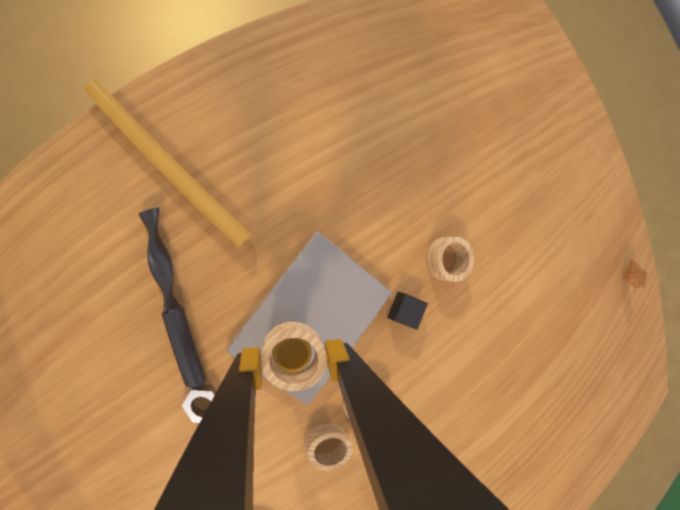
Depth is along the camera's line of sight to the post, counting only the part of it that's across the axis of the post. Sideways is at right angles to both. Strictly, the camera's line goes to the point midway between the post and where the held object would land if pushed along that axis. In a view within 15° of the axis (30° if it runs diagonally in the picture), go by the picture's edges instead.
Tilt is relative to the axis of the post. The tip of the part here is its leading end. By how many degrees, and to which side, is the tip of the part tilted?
6° to the right
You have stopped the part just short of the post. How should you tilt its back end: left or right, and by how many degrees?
Right, 6°
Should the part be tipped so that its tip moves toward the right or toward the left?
Its tip should move toward the left.
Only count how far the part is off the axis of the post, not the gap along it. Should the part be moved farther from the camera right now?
Yes
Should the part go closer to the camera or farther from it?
Farther
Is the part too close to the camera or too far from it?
Too close
